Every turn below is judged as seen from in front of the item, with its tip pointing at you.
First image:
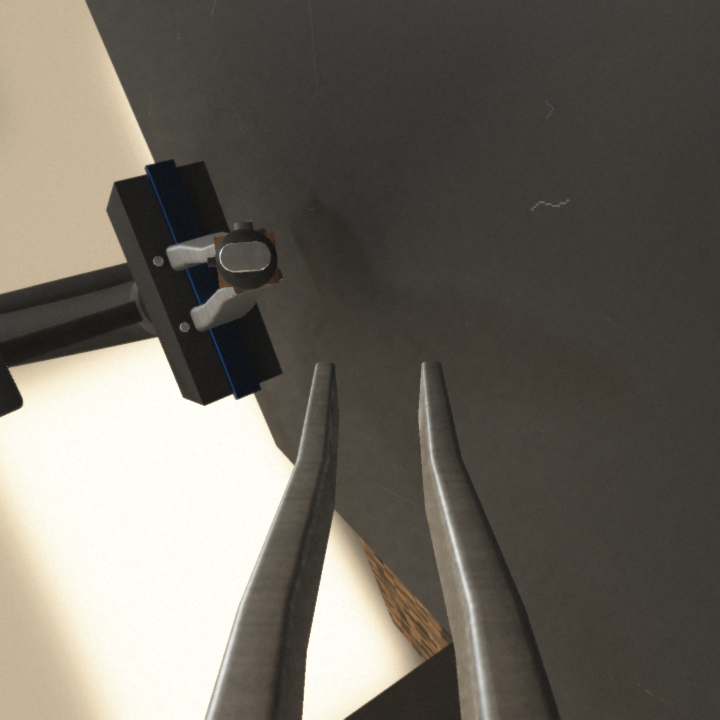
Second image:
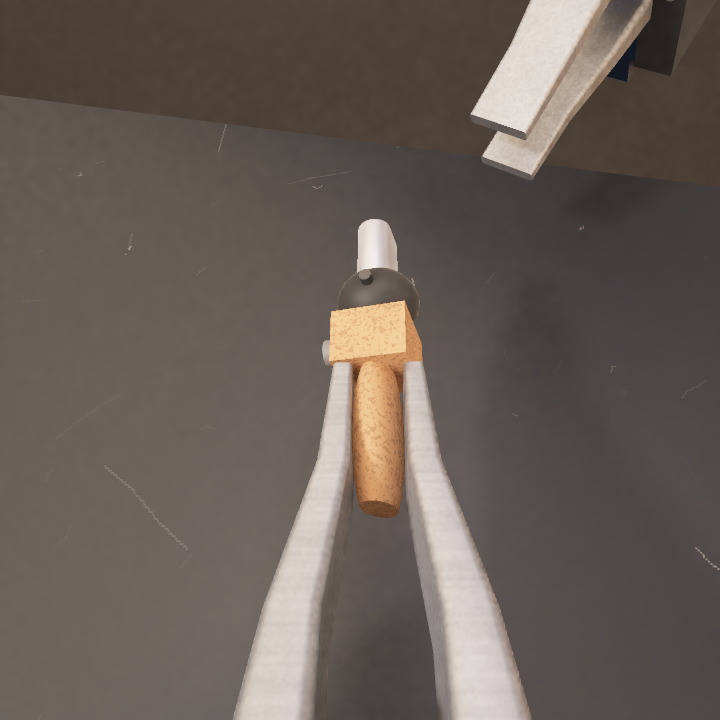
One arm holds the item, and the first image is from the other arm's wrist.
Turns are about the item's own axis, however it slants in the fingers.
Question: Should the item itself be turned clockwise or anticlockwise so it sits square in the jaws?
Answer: anticlockwise

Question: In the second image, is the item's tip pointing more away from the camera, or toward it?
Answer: away

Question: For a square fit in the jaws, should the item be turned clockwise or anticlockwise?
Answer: anticlockwise
